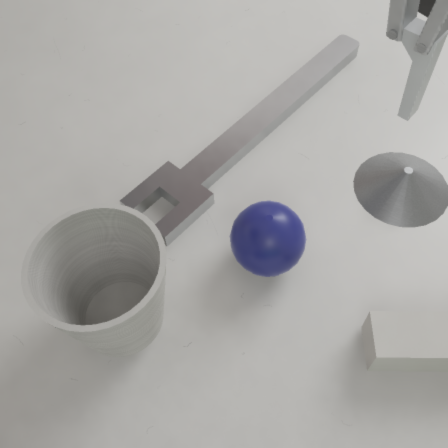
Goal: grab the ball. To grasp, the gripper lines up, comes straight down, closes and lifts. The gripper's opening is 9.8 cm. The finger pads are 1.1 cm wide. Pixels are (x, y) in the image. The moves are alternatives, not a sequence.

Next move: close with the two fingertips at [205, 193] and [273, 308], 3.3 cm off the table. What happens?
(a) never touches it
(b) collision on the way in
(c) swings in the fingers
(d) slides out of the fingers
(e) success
d

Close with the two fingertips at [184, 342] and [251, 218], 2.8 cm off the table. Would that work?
No

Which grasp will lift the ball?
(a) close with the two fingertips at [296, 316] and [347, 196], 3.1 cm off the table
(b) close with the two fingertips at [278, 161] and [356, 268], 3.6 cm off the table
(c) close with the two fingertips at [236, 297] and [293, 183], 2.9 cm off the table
(c)

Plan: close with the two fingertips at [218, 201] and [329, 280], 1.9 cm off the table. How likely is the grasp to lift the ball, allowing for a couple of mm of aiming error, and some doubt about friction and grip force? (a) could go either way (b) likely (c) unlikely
b

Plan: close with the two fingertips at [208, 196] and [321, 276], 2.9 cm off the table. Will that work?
Yes.

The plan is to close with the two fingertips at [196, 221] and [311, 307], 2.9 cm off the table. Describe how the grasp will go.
A finger catches its edge, and pushes it aside.
